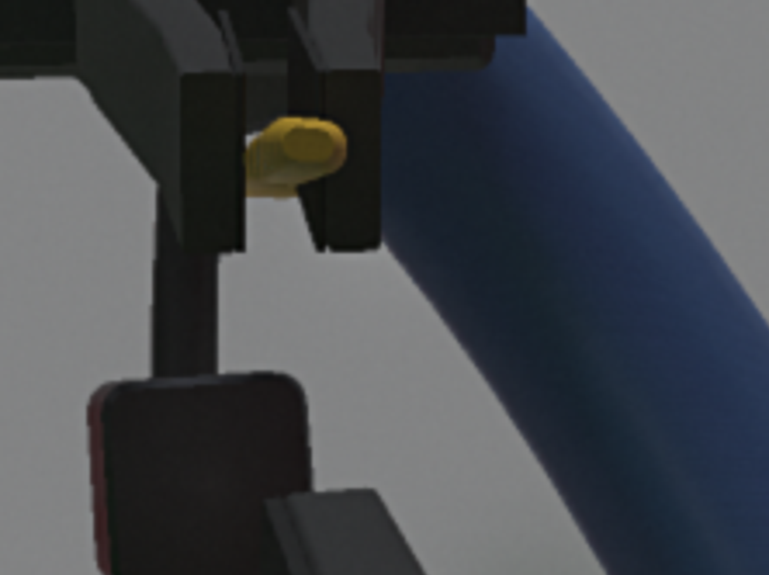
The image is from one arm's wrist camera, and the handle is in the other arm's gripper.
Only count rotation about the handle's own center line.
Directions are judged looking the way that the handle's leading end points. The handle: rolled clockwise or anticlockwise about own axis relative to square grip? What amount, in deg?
6 degrees anticlockwise

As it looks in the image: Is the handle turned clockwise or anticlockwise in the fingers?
clockwise

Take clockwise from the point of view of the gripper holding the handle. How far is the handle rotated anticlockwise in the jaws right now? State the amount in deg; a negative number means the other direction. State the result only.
6
